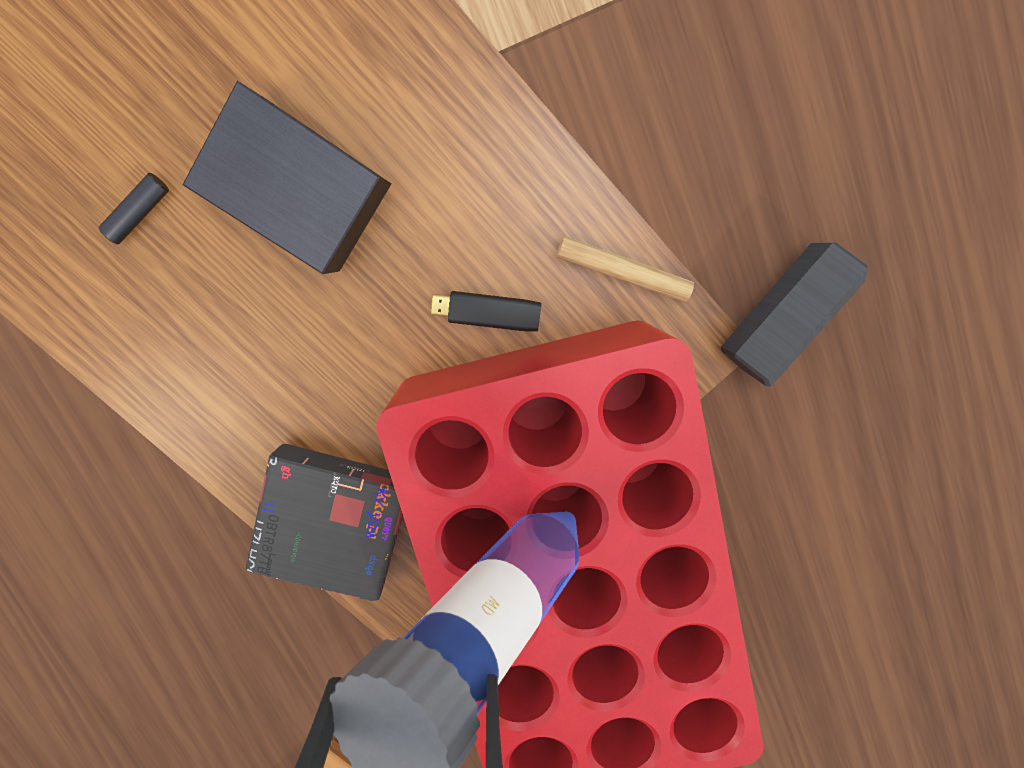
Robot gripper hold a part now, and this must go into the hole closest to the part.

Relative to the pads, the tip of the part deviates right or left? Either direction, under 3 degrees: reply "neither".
Right
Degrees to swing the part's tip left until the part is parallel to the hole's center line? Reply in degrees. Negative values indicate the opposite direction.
27
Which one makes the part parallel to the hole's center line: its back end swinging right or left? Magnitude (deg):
Right, 27 degrees
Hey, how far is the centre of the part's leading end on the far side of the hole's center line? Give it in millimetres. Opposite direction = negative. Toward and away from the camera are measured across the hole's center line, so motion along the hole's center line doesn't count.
-1.3
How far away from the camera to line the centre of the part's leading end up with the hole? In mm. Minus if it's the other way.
1.3
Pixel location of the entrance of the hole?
[567, 521]
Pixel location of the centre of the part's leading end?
[567, 519]
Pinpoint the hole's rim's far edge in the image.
[575, 552]
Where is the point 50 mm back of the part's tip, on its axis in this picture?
[503, 598]
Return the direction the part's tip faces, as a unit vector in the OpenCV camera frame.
[0.43, -0.24, 0.87]
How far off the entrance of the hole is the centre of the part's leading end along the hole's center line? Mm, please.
1.5 mm
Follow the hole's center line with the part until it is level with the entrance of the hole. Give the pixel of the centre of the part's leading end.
[567, 517]
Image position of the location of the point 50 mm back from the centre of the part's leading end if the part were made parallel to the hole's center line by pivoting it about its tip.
[590, 603]
